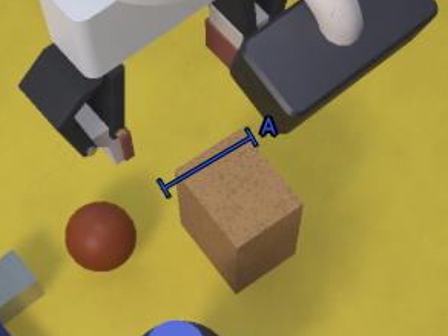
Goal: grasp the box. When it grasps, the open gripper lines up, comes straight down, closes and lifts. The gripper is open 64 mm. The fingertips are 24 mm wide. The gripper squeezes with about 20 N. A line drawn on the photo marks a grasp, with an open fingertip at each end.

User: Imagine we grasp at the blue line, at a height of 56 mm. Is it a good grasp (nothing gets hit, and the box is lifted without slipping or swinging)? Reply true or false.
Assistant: true
